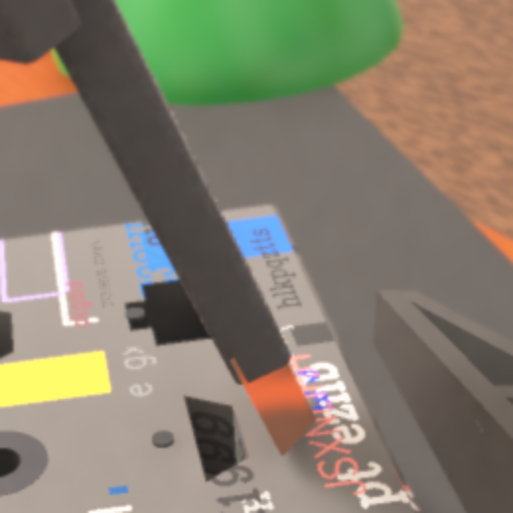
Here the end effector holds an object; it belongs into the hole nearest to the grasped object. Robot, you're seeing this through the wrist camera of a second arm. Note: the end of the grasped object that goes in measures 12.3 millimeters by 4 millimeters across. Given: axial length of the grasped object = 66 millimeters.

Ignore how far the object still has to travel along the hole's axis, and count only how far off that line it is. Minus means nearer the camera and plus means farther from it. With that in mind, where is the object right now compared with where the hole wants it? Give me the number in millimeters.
+1.2 mm

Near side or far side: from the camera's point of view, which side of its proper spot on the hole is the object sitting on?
Far side

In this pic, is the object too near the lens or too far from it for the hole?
Too far

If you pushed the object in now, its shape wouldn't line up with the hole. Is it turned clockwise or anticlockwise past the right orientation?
It's turned anticlockwise past it.

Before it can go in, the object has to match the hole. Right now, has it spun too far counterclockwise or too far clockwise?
counterclockwise

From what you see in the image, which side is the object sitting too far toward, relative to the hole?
The right

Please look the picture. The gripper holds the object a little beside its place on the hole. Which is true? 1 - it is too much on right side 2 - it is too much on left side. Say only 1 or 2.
1

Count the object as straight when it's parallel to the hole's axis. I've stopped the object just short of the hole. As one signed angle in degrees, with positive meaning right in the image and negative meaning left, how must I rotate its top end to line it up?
19°

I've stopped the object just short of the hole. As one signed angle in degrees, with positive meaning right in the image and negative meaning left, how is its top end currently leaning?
-19°

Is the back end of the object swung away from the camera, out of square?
No

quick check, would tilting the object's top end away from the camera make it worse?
no
